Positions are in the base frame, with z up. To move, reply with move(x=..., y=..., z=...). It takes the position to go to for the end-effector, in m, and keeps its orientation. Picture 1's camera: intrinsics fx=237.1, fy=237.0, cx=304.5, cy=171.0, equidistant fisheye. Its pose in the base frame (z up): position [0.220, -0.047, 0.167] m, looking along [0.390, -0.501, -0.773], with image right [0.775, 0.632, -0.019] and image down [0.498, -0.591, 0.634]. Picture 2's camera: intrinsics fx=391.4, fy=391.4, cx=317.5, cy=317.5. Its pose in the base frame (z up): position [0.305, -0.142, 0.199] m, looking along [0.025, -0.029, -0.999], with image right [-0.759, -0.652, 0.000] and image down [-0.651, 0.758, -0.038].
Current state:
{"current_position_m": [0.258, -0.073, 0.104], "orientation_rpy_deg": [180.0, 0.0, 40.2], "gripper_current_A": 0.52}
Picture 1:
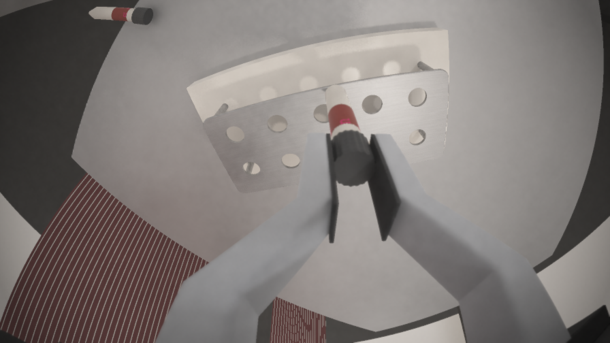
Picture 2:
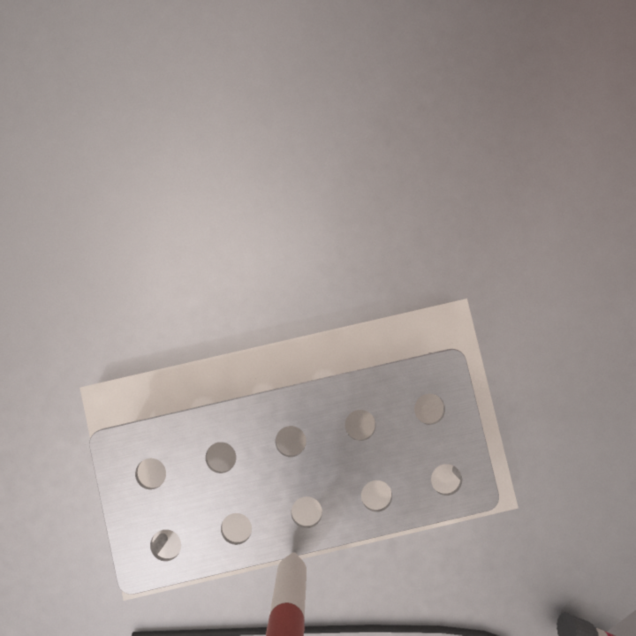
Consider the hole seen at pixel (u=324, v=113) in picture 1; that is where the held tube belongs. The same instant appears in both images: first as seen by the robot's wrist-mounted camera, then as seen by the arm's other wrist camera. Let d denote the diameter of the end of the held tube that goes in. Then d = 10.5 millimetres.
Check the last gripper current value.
0.52 A
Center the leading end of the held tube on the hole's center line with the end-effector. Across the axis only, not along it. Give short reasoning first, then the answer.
Now at [0.258, -0.073, 0.104]
Move by [0.007, -0.015, 0.000]
x: 0.258 + 0.007 = 0.265
y: -0.073 - 0.015 = -0.088
z: 0.104 + 0.000 = 0.104
Final answer: move(x=0.265, y=-0.088, z=0.104)
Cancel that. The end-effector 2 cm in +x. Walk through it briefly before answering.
Now at [0.258, -0.073, 0.104]
Move by [0.020, 0.000, 0.000]
x: 0.258 + 0.020 = 0.278
y: -0.073 + 0.000 = -0.073
z: 0.104 + 0.000 = 0.104
Final answer: move(x=0.278, y=-0.073, z=0.104)
